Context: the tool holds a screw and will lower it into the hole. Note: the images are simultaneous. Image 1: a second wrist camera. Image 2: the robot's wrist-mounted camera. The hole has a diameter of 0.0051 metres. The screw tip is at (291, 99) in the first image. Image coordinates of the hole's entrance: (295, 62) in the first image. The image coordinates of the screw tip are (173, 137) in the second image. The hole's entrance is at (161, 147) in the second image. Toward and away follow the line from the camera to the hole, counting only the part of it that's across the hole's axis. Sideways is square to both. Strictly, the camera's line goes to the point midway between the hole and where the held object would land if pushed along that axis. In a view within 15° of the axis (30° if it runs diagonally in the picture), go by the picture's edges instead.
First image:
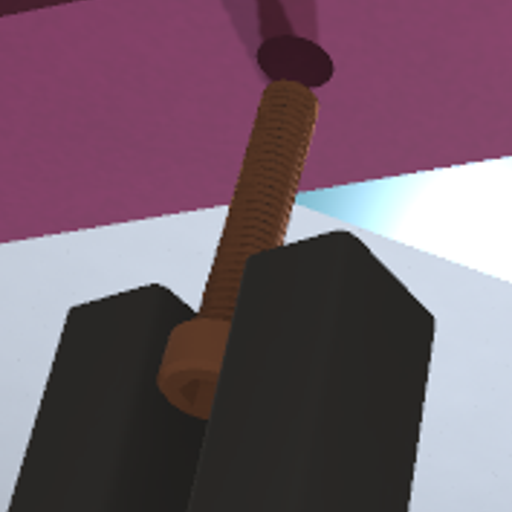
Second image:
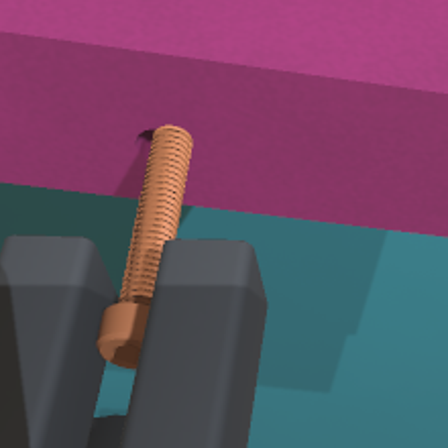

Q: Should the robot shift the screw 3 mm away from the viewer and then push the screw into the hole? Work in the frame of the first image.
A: Not yet. That move goes the wrong way. Tilt the screw's rear end 2.9° to the right and 2.0° away from the viewer, pivoting on its tip. Move the screw 3 mm toward the viewer. Then push it straight in.
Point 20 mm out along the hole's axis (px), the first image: (246, 302)
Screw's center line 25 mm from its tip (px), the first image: (209, 393)
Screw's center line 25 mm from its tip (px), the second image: (132, 353)
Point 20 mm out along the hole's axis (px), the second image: (123, 305)
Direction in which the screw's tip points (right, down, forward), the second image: [0.01, -0.86, 0.51]
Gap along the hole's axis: 1 mm
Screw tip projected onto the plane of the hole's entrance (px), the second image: (174, 132)
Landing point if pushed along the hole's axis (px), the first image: (293, 90)
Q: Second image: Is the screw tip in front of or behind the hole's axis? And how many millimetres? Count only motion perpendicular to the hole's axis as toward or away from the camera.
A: In front, 3 mm
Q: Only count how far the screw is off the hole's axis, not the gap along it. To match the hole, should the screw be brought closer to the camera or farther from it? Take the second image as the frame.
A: Farther
